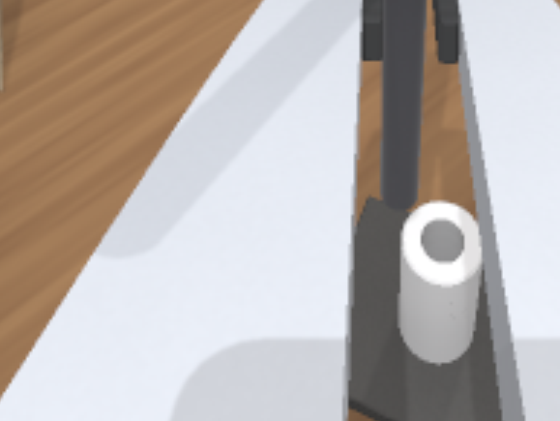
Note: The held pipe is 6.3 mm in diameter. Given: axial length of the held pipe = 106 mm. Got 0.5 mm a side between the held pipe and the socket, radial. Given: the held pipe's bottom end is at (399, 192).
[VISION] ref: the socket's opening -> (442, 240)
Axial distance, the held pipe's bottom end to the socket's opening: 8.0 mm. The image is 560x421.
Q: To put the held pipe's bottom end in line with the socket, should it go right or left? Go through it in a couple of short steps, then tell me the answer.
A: Tip at (399, 192), socket at (442, 240)
Gap along the axis ≈ 8.0 mm
Pushed straight in, it lands at (398, 219)
Its miss has a component of 45.3 px left
Scale that way ≈ 5.99 px/mm
Offset = 45.3 / 5.99 = 7.6 mm
Answer: right

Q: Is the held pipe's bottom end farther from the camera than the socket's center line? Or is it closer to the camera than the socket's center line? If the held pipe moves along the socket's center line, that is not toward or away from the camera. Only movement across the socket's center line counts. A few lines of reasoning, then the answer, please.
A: Tip at (399, 192), socket at (442, 240)
Gap along the axis ≈ 8.0 mm
Pushed straight in, it lands at (398, 219)
Its miss has a component of 15.7 px farther from the camera
Scale that way ≈ 5.99 px/mm
Offset = 15.7 / 5.99 = 2.6 mm
Answer: farther

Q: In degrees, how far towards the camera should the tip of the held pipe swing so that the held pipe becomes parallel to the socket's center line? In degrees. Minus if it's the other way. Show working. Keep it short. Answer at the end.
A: Tip at (399, 192)
30 mm back along its center line: (402, 70)
If it were straight, that would be at (402, 76)
The difference has a component of 6.2 px farther from the camera
At about 5.82 px/mm, that's 6.2 / 5.82 = 1.1 mm
Its rear end leans asin(1.1 / 30) = 2° that way, so its tip points closer to the camera
Answer: -2
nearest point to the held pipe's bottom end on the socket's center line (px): (444, 213)
